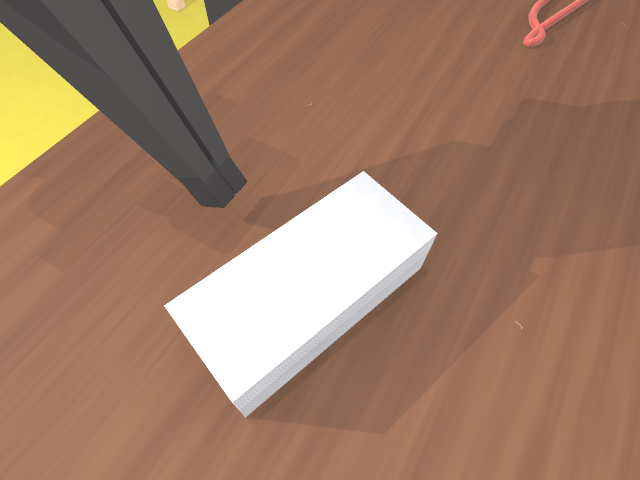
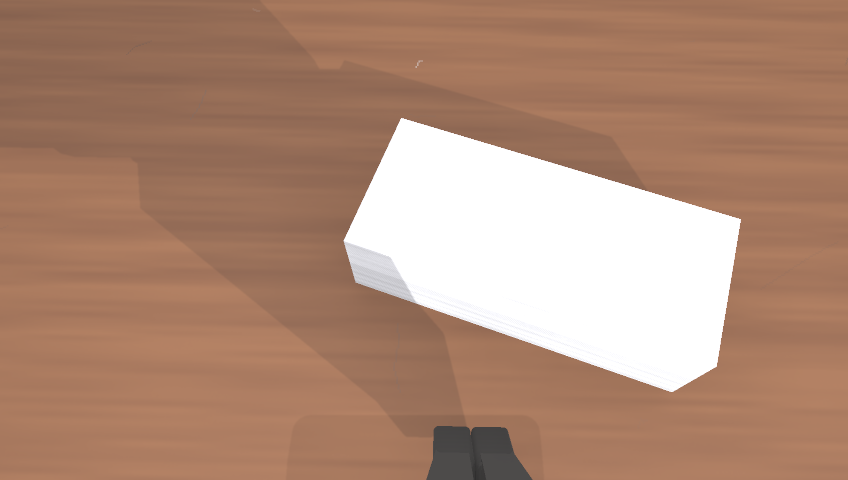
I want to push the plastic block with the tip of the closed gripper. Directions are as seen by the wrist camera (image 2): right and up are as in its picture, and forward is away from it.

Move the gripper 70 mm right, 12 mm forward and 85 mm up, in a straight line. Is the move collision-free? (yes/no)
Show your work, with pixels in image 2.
Path of the gripper's tip: (469, 462) to (729, 129)
Height above the table: 15 mm to 41 mm
After 33 mm, a finger hits the plastic block at (585, 324).
Answer: no

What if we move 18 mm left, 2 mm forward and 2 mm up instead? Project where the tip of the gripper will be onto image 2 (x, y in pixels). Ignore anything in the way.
(399, 449)

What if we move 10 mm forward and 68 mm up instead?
(467, 192)

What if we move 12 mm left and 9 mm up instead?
(421, 425)

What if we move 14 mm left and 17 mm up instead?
(414, 393)
